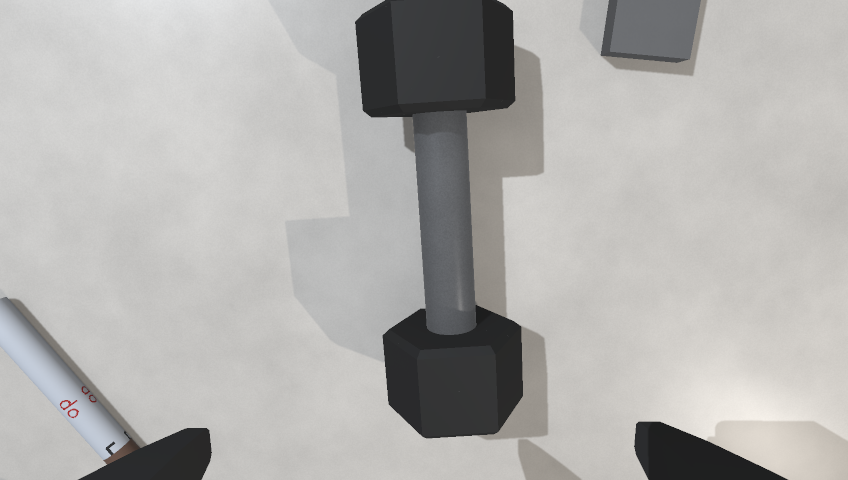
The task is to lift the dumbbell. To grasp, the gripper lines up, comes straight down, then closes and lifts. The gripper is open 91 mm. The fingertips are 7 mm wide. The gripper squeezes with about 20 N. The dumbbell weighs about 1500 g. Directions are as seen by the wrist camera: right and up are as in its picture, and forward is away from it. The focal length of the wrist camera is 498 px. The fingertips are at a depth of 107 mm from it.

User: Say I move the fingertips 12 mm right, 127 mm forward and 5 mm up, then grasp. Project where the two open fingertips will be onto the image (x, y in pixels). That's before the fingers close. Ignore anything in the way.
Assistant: (352, 320) and (545, 318)

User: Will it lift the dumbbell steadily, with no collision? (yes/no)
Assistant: no
